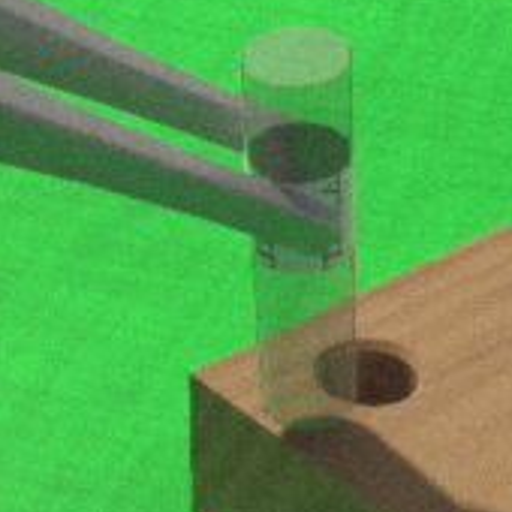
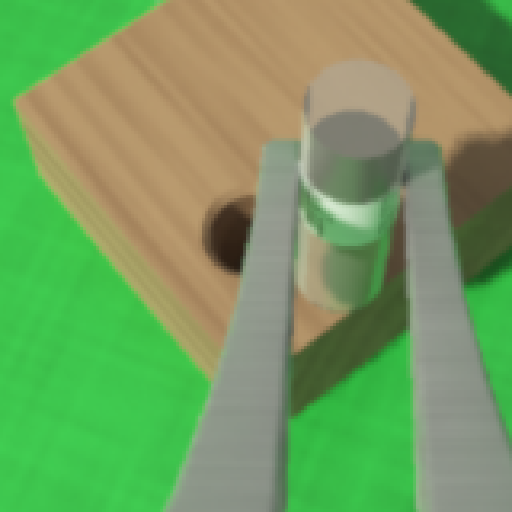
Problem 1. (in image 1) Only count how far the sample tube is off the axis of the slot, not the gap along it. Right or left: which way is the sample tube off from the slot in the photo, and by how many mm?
Left, 8.0 mm
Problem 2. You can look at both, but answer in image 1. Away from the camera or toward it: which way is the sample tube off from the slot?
toward
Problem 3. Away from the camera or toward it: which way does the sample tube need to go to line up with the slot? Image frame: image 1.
away
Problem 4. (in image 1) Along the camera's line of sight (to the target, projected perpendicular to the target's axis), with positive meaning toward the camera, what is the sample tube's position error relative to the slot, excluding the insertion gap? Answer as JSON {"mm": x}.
{"mm": 13.2}
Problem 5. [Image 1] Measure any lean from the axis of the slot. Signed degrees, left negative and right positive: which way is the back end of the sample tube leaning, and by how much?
-3°
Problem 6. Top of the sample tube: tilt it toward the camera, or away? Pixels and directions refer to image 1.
Away
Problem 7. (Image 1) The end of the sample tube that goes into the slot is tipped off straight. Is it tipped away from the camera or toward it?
away
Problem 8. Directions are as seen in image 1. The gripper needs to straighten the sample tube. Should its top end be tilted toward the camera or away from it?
away
